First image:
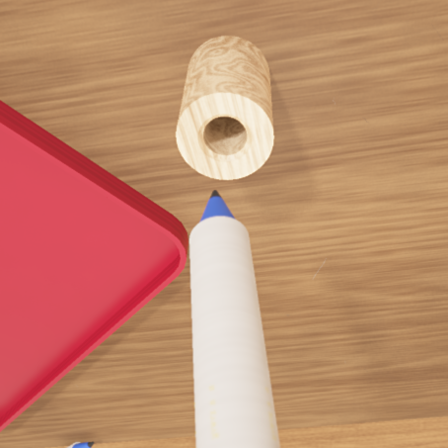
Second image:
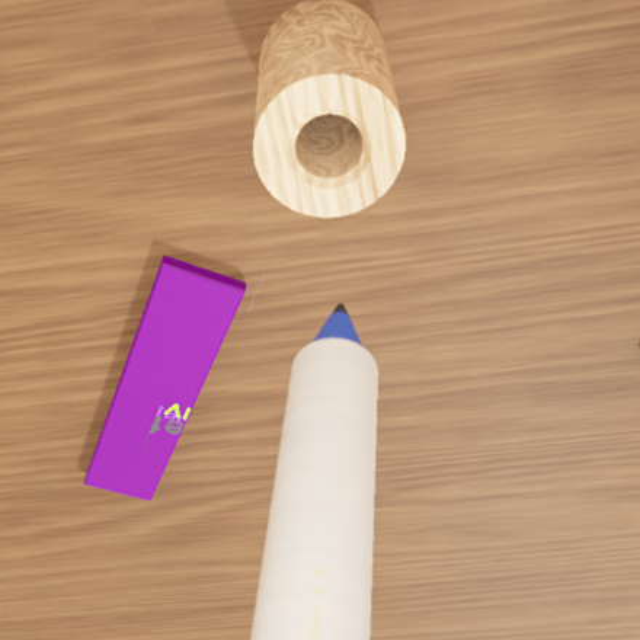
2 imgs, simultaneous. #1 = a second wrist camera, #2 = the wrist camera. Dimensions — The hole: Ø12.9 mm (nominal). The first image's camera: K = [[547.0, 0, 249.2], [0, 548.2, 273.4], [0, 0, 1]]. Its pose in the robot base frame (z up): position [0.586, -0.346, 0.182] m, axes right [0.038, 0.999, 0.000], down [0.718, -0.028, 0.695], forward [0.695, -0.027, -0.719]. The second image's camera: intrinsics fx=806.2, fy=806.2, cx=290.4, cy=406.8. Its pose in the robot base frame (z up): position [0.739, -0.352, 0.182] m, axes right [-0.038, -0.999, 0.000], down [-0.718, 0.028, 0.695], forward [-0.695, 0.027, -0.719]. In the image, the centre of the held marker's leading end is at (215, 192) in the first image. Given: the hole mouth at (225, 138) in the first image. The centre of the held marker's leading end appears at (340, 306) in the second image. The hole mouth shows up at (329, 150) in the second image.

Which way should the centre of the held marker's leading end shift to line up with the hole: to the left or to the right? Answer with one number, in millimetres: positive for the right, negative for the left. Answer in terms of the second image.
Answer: 0.0
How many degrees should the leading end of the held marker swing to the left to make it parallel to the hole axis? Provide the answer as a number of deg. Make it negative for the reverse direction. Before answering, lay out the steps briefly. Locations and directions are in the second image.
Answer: Leading end at (340, 306)
50 mm back along its center line: (317, 560)
If it were straight, that would be at (360, 568)
The difference has a component of 41.7 px to the left
At about 8.71 px/mm, that's 41.7 / 8.71 = 4.8 mm
Its back end leans asin(4.8 / 50) = 6° that way, so its leading end points to the right
Answer: 6
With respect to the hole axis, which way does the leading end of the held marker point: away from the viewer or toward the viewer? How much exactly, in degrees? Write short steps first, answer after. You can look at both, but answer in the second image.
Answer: If it were straight, the held marker would be seen about 37° from end-on
It's seen about 36° from end-on
Its back end leans 37 - 36 = 1° toward the viewer, so its leading end points away from the viewer
Answer: Away, 1°
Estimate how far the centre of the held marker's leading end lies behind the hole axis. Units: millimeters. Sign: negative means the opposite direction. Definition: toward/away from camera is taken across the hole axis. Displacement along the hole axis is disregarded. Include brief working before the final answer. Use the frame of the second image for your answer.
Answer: The second image: leading end at (340, 306), hole at (329, 150)
The first image: leading end at (215, 192), hole at (225, 138)
Let g be the gap along the axis, d the offset away from the second image's camera, and s the offset to the right in the second image
s ≈ 0.0 mm
In the second image it looks 23.8 mm out along the axis: 0.45 g + 0.89 d = 23.8
In the first image it looks 12.1 mm out along the axis: 0.5 g - 0.85 d + 0.16 s = 12.1
Solving: g = 37.5 mm, d = 7.8 mm
Answer: 7.8
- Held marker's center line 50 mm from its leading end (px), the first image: (231, 373)
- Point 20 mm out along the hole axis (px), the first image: (222, 178)
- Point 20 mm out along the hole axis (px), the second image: (333, 205)
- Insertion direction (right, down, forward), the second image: [0.00, -0.70, 0.72]
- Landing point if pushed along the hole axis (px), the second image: (332, 189)
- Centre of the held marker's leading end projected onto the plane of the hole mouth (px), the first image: (221, 113)
